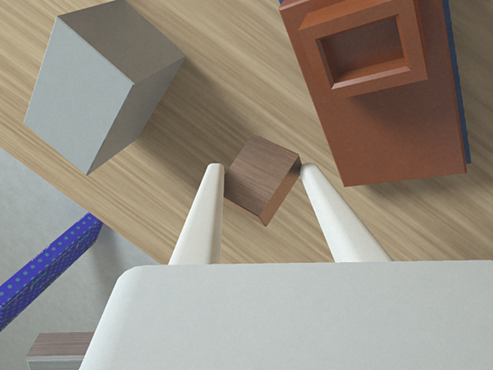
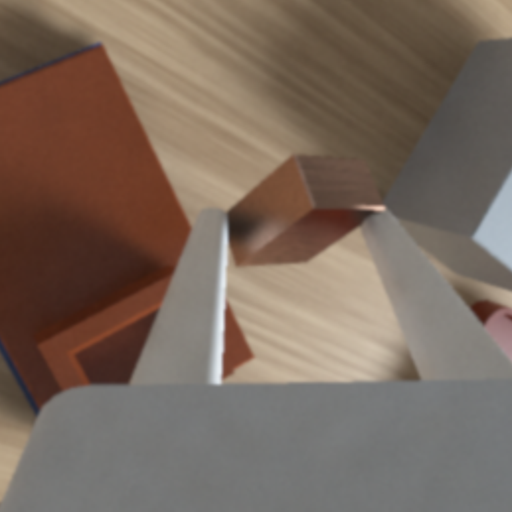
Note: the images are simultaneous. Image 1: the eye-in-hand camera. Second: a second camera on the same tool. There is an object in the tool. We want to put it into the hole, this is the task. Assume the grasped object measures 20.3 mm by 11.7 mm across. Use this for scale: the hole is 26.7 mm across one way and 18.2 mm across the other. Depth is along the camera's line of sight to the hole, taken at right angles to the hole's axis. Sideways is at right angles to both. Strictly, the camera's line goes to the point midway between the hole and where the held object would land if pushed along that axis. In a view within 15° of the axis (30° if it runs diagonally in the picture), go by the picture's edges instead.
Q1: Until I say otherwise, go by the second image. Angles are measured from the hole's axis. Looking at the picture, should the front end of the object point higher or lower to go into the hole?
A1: higher

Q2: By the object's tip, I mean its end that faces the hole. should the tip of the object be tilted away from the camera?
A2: yes

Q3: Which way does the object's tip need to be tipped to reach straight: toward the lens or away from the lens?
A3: Away from the lens, by 7.2°.

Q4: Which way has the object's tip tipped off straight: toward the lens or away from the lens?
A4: Toward the lens, by 7.2°.

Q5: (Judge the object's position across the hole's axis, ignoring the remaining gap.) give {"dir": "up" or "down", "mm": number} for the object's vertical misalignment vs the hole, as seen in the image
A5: {"dir": "up", "mm": 35.5}

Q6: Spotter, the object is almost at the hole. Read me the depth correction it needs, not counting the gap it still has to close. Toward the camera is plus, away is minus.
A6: +9.3 mm

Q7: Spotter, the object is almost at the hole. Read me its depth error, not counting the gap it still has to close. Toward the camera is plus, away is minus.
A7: -9.3 mm

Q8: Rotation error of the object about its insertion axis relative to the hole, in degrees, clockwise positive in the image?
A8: +21.1
